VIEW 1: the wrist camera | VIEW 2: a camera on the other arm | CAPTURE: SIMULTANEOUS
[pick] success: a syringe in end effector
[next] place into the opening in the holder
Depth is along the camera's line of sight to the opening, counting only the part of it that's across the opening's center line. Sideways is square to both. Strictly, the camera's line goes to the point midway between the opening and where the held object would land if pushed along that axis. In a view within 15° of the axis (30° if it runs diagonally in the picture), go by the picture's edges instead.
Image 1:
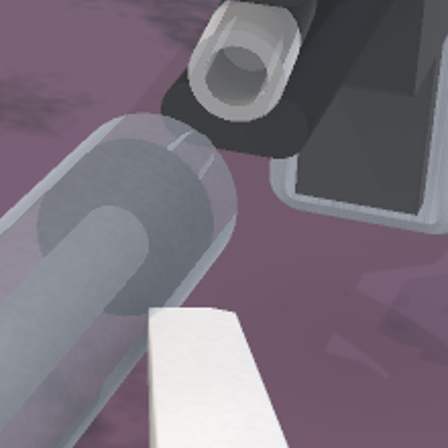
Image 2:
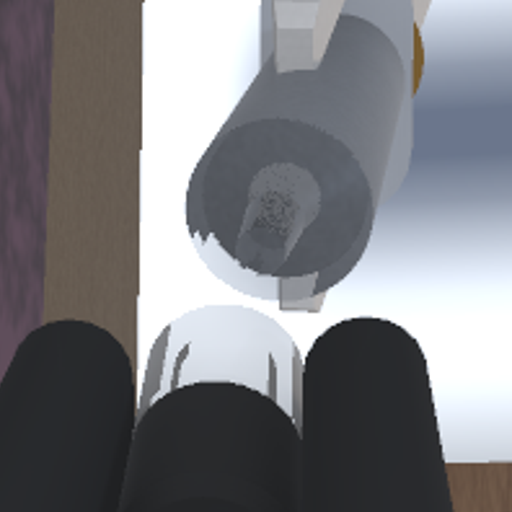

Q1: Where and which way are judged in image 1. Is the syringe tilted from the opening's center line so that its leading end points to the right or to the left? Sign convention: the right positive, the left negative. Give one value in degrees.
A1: 8

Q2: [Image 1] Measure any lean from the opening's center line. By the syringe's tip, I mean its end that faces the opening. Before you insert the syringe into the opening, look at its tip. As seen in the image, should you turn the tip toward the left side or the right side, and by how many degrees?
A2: The left side, 8 degrees

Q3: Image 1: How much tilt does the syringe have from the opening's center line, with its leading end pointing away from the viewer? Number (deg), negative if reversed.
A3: 3

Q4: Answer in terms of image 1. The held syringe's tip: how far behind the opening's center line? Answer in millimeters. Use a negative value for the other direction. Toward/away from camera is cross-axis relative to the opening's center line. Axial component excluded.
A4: -1.7
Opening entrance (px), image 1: [236, 76]
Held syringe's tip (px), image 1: [195, 150]
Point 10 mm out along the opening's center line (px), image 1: [218, 115]
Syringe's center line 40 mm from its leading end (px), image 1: [41, 320]
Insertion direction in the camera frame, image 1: [0.25, -0.55, 0.80]
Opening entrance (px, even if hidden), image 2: [225, 376]
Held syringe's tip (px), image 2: [260, 251]
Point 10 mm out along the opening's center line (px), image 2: [231, 316]
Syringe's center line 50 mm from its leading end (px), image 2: [318, 121]
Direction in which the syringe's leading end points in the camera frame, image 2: [-0.14, 0.26, -0.96]
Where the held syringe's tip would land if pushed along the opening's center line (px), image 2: [252, 375]
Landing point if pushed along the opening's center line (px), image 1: [237, 60]

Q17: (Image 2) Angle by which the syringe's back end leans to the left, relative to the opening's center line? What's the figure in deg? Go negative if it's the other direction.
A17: -6

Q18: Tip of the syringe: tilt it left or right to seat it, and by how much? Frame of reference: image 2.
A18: Right by 6°
